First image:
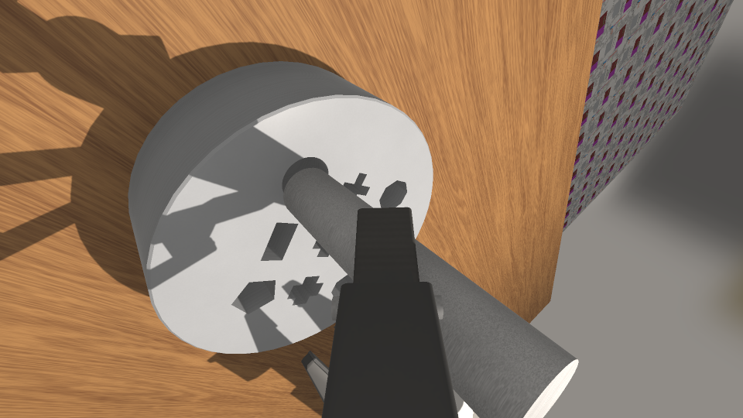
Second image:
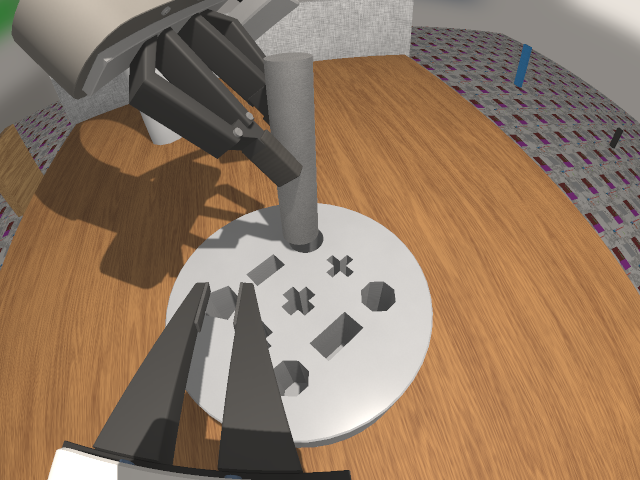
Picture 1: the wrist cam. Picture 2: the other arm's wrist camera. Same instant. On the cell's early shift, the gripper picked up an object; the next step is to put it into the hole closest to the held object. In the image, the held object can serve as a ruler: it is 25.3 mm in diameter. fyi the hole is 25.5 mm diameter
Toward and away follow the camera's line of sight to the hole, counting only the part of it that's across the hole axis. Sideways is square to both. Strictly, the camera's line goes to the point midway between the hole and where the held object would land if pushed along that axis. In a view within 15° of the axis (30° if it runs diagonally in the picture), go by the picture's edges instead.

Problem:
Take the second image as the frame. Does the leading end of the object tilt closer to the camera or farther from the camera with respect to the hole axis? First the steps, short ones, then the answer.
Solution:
If it were straight, the object would be seen about 41° from end-on
It's seen about 48° from end-on
Its back end leans 48 - 41 = 7° farther from the camera, so its leading end points closer to the camera
=> closer

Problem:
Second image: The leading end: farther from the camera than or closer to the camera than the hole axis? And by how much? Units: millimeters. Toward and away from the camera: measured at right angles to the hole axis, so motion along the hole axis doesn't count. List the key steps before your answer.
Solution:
The second image: leading end at (300, 232), hole at (306, 239)
The first image: leading end at (308, 192), hole at (306, 180)
Let g be the gap along the axis, d the offset away from the second image's camera, and s the offset to the right in the second image
s ≈ -3.3 mm
In the second image it looks 5.1 mm out along the axis: 0.64 g + 0.77 d + 0.01 s = 5.1
In the first image it looks 5.0 mm out along the axis: 0.65 g - 0.75 d + 0.09 s = 5.0
Solving: g = 8.1 mm, d = -0.1 mm
=> closer, 0.1 mm

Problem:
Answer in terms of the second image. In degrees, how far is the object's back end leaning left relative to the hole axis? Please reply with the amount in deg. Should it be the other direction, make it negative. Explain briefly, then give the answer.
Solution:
Leading end at (300, 232)
50 mm back along its center line: (295, 171)
If it were straight, that would be at (293, 177)
The difference has a component of 3.3 px right
At about 1.65 px/mm, that's 3.3 / 1.65 = 2.0 mm
Its back end leans asin(2.0 / 50) = 2° that way, so its leading end points left
=> -2

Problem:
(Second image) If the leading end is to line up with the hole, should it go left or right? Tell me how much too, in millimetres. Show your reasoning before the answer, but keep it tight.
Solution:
Leading end at (300, 232), hole at (306, 239)
Gap along the axis ≈ 8.0 mm
Pushed straight in, it lands at (301, 239)
Its miss has a component of 4.5 px left
Scale that way ≈ 1.37 px/mm
Offset = 4.5 / 1.37 = 3.3 mm
=> right, 3.3 mm
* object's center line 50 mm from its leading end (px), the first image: (367, 245)
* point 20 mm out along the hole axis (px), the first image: (326, 201)
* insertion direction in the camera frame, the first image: [-0.58, -0.53, 0.61]
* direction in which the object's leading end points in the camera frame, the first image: [-0.57, -0.43, 0.70]
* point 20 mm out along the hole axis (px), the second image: (303, 220)
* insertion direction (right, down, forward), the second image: [0.04, 0.63, 0.77]
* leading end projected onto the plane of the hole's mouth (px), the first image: (301, 184)
